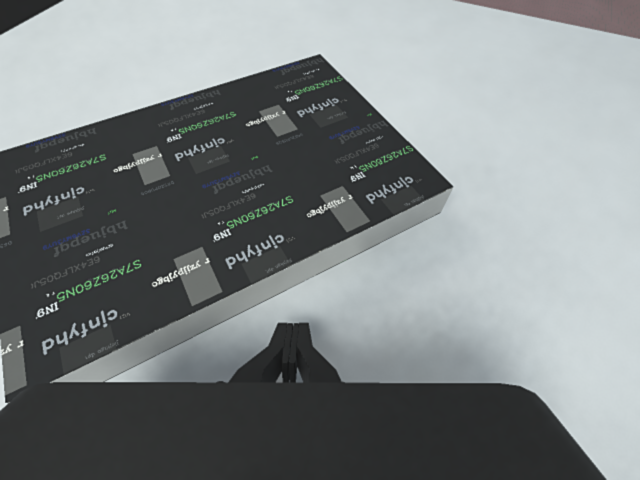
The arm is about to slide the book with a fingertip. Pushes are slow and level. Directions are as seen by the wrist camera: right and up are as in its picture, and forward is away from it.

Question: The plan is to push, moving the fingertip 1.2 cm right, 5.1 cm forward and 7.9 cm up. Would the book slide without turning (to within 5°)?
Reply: No
